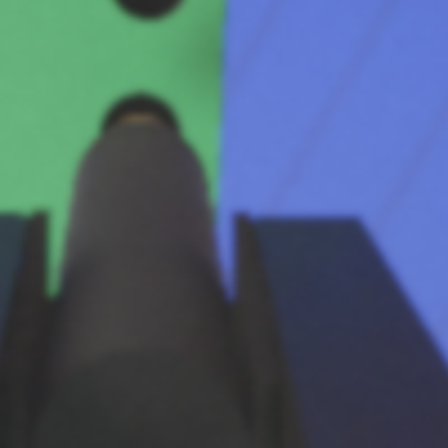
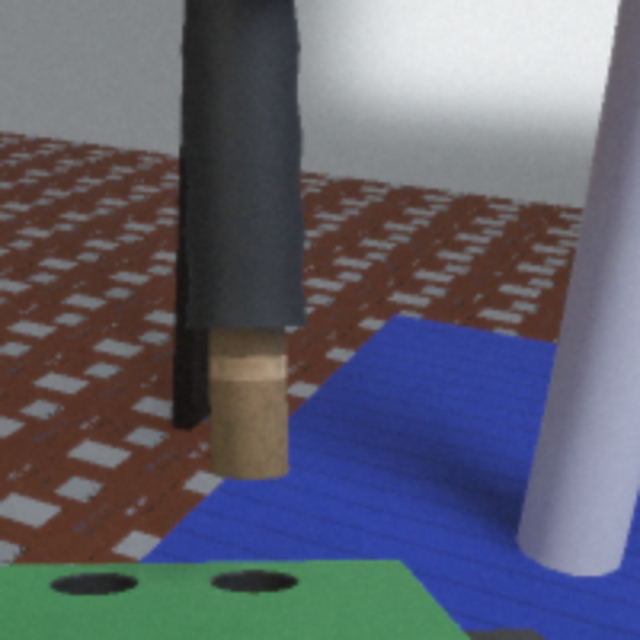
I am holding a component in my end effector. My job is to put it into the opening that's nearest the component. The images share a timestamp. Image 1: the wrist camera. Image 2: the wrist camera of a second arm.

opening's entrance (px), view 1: [140, 134]
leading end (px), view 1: [140, 156]
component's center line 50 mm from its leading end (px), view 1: [141, 317]
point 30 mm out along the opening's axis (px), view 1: [141, 205]
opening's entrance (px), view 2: [253, 581]
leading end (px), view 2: [250, 473]
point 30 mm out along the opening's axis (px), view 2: [246, 280]
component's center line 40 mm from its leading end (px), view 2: [241, 81]
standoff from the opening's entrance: 10.5 mm
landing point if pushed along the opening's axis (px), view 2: [252, 581]
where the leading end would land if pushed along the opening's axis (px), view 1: [140, 134]

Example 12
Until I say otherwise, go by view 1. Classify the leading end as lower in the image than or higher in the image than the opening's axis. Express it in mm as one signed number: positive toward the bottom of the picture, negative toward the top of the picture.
-0.1
